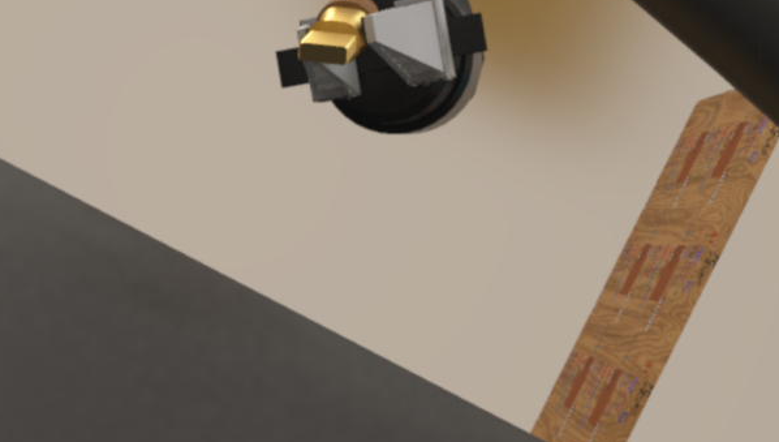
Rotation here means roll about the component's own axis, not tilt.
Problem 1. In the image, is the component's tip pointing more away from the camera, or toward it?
toward
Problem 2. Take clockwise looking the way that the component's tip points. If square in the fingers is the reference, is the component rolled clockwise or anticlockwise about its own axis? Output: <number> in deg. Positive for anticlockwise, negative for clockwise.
17
